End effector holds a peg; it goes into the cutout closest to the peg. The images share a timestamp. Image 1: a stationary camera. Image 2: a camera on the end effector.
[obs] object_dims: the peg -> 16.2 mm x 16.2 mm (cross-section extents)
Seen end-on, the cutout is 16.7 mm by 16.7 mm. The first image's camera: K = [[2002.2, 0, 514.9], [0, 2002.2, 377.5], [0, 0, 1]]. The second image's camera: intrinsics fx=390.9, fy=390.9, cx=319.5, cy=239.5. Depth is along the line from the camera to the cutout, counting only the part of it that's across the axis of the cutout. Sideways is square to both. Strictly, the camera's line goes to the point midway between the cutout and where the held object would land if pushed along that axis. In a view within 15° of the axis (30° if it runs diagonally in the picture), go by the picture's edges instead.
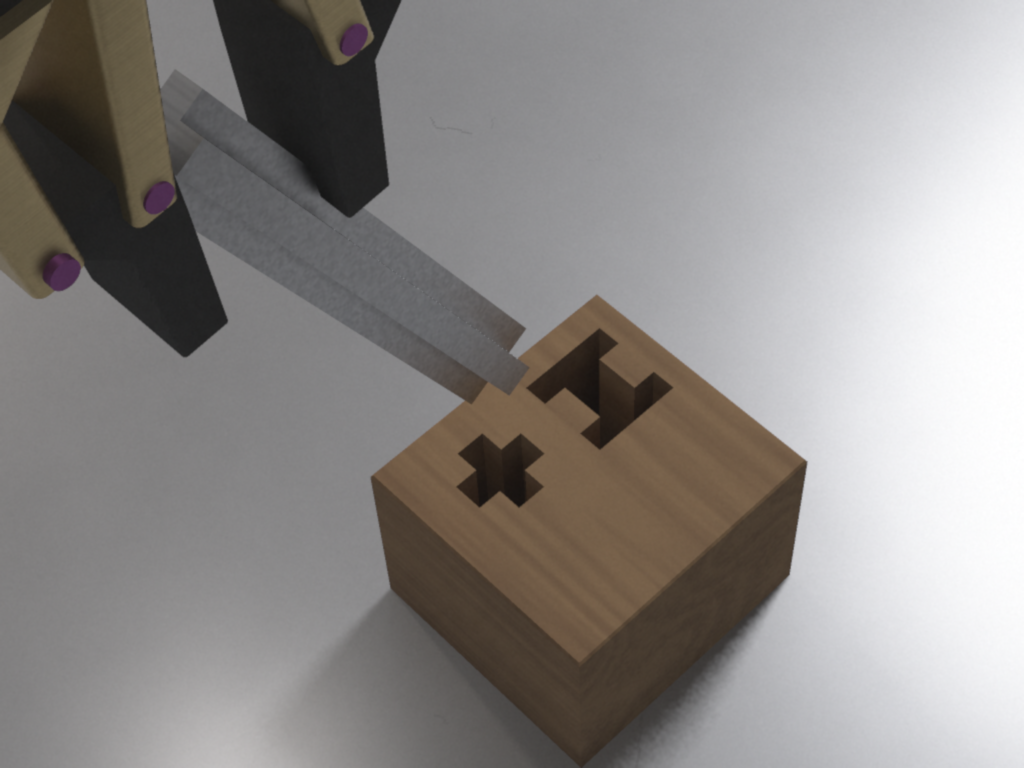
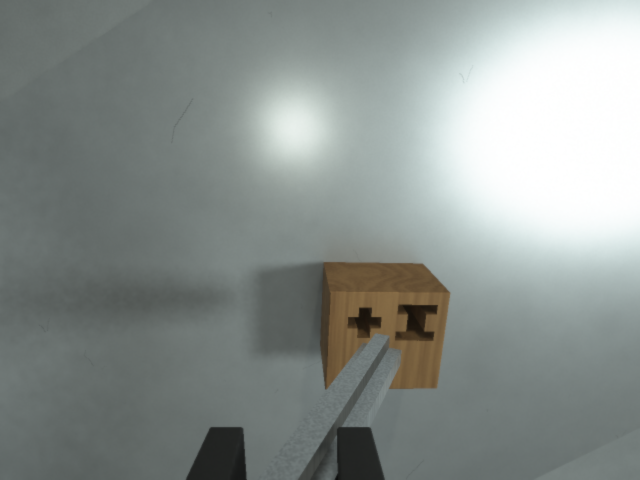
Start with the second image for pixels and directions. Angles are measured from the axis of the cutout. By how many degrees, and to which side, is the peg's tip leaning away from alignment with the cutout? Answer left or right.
22.6 degrees, right

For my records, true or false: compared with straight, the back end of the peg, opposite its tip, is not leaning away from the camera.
True

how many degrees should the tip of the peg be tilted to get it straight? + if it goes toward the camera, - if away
+16.4°

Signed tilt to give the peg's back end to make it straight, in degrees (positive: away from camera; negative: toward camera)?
+16.4°

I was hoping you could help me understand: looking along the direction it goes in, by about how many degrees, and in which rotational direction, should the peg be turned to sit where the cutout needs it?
2.1° clockwise

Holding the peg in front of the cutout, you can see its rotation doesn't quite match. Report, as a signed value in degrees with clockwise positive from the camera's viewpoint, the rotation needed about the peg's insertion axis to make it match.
+2.1 degrees

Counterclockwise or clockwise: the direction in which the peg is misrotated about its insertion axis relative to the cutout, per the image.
counterclockwise

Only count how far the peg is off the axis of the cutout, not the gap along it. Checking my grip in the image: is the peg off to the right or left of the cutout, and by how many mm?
Right, 2.5 mm

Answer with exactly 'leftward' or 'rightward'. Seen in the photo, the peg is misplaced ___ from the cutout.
rightward

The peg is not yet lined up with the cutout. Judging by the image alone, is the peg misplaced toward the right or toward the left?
Toward the right

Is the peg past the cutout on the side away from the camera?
No

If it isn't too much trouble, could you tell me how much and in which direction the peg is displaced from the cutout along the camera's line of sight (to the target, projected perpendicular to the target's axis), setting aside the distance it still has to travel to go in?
2.2 mm toward the camera
